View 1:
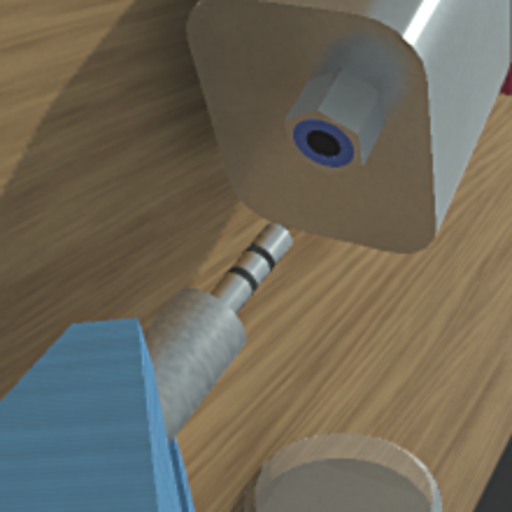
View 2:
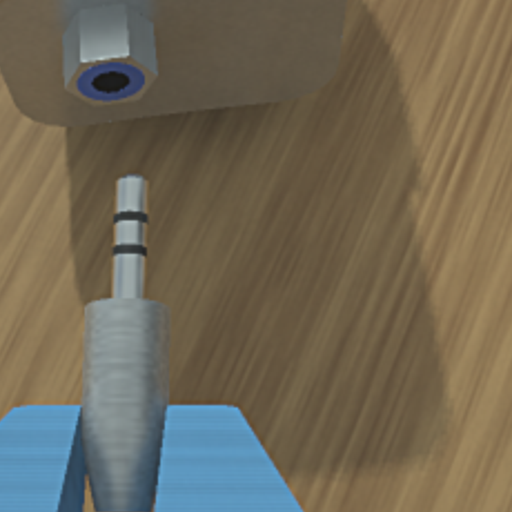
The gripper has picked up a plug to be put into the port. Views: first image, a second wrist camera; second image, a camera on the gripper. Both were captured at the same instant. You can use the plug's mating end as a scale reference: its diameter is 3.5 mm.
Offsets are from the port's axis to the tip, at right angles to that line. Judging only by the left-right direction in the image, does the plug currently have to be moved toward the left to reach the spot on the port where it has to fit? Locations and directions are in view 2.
Yes
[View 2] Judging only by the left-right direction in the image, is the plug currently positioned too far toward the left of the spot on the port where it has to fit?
No
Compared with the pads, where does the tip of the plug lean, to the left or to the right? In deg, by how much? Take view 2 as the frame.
0 degrees
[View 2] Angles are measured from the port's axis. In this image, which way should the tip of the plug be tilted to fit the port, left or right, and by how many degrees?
Left, 7 degrees
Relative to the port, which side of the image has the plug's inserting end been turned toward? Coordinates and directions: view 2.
Right
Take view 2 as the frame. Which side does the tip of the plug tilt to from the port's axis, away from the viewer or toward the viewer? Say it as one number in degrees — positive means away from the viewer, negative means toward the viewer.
-6
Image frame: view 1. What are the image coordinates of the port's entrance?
(323, 143)
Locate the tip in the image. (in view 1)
(280, 233)
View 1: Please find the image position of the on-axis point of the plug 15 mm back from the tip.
(204, 327)
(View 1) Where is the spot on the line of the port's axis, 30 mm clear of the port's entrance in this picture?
(206, 353)
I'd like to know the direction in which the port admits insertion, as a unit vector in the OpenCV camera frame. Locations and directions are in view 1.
[0.40, -0.83, 0.38]
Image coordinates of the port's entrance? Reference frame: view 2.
(110, 82)
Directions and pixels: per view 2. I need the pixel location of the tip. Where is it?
(133, 178)
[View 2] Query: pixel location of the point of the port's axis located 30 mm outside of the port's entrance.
(130, 338)
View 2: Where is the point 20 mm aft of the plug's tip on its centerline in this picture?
(126, 368)
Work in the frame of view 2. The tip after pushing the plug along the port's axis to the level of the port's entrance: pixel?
(125, 80)
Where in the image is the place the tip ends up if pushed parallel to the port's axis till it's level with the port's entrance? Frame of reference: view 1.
(325, 153)
